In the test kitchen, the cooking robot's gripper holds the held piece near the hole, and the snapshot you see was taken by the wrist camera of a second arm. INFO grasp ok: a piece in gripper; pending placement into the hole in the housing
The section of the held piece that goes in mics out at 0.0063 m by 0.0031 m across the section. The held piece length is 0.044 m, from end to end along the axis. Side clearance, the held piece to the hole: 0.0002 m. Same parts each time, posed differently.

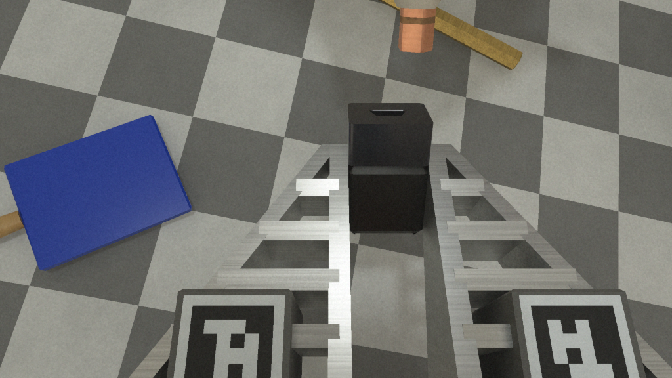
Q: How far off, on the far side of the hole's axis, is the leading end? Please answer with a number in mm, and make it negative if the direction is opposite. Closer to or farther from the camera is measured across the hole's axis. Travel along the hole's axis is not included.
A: 1.9
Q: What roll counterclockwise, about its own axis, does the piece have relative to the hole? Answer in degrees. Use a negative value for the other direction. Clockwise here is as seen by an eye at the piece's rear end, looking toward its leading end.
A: -24
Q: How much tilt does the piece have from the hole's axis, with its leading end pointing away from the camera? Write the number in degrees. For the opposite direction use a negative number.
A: -1
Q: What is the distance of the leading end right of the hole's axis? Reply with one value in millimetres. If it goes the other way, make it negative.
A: 3.8
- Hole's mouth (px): (388, 112)
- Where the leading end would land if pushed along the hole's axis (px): (408, 110)
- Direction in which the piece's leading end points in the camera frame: [0.00, 0.89, 0.45]

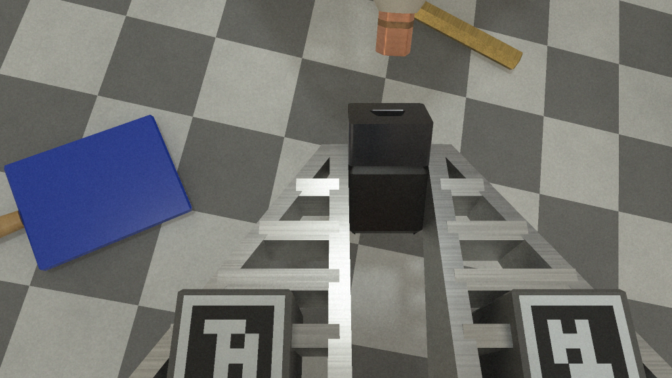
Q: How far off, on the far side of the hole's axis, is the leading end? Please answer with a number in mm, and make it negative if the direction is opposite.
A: 1.6
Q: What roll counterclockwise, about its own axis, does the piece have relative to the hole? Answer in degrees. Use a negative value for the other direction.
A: 0
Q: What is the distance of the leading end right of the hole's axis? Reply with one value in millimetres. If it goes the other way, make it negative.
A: 0.3
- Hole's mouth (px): (388, 112)
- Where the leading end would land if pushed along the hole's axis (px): (390, 110)
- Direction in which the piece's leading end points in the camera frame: [-0.05, 0.88, 0.47]

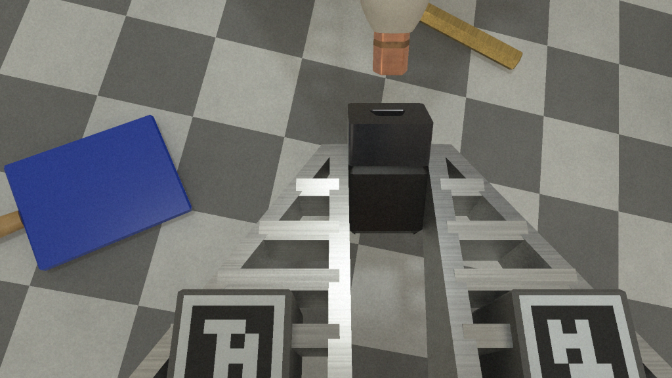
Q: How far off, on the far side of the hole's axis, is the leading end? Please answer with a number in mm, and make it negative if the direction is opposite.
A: 0.0
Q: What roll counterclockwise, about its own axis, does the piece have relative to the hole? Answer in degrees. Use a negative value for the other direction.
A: 0
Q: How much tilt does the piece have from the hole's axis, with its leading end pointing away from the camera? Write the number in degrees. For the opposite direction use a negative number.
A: 0
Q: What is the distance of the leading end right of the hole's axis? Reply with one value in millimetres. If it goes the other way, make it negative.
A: 0.0
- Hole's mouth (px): (388, 112)
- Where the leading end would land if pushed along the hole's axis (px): (388, 112)
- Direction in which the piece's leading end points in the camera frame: [0.00, 0.88, 0.47]

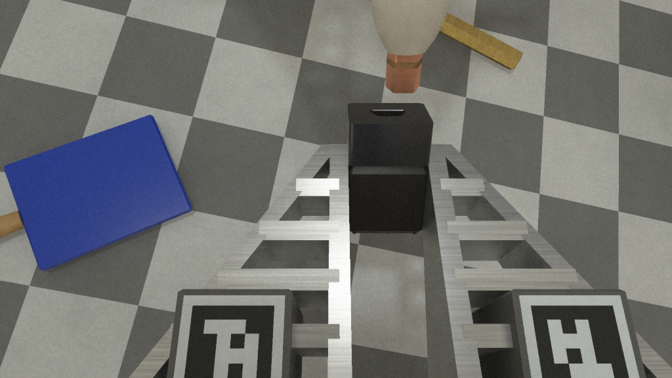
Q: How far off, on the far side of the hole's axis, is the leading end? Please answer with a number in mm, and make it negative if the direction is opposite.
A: 0.7
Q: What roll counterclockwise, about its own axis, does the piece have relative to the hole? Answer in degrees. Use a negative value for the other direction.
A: 0
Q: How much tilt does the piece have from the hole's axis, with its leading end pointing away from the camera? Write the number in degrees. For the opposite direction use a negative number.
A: 9
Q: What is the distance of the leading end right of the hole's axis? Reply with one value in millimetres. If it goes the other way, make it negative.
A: 2.4
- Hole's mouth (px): (388, 112)
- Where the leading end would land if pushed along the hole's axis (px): (401, 112)
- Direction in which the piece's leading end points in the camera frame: [0.01, 0.80, 0.60]

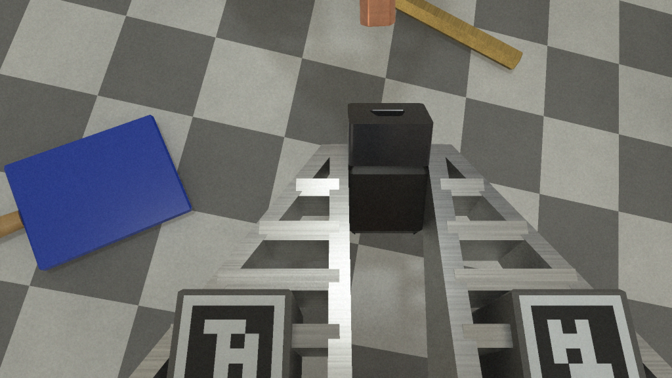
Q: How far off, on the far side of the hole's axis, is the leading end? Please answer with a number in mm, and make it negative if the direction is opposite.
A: 3.1
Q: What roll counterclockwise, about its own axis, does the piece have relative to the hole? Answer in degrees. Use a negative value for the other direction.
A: 0
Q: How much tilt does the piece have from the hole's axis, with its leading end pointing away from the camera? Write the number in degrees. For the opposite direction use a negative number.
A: 0
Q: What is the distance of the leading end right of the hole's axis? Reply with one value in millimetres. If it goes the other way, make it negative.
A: -2.6
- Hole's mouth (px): (388, 112)
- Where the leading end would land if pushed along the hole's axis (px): (374, 107)
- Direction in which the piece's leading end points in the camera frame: [0.05, 0.88, 0.47]

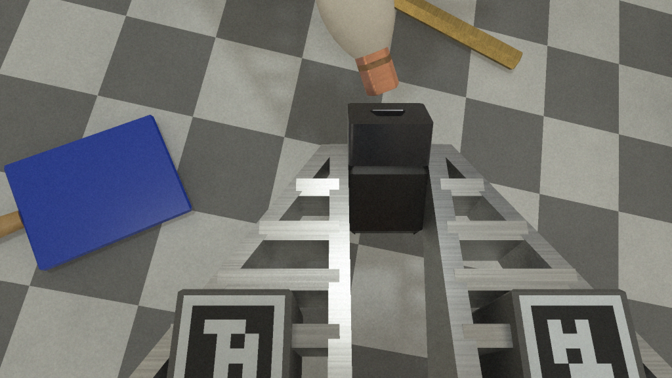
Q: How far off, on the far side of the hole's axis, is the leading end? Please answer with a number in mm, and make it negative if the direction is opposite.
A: -0.8
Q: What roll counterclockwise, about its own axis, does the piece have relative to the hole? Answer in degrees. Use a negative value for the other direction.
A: 8
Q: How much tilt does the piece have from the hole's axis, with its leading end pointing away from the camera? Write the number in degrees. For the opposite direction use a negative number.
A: -4
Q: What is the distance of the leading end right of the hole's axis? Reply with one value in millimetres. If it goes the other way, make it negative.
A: -0.9
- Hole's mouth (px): (388, 112)
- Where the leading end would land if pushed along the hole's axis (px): (383, 114)
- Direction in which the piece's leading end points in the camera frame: [0.34, 0.87, 0.35]

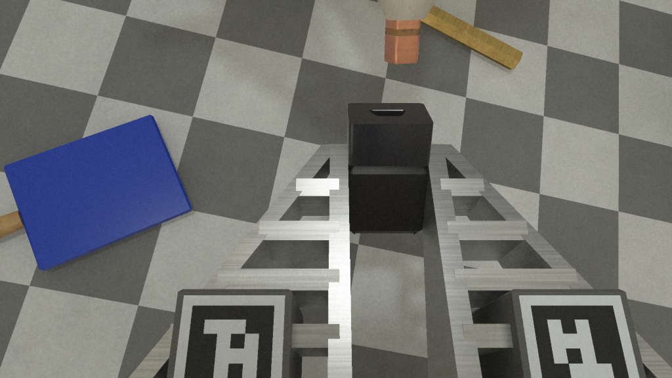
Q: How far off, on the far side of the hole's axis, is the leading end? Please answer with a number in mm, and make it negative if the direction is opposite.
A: -0.1
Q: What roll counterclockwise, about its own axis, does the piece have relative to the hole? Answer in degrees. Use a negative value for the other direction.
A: 12
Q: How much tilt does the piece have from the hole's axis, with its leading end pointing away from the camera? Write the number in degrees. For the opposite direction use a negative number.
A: -1
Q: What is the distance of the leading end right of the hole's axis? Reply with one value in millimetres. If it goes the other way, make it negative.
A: 2.1
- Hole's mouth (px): (388, 112)
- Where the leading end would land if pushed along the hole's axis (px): (399, 113)
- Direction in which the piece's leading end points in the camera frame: [0.01, 0.89, 0.45]

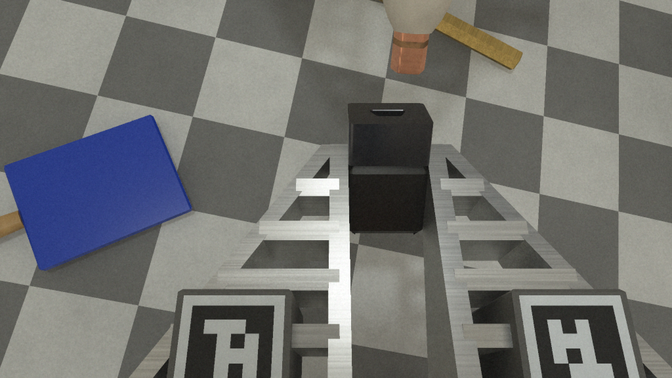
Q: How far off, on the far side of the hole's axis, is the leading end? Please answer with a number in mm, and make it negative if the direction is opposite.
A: 2.6
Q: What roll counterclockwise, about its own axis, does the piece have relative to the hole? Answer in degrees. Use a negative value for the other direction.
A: -3
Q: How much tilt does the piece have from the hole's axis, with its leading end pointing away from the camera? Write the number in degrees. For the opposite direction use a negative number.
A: 3
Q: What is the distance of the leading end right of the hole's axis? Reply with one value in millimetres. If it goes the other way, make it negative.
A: 3.1
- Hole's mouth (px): (388, 112)
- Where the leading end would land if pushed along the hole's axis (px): (405, 109)
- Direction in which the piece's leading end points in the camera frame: [-0.04, 0.85, 0.52]
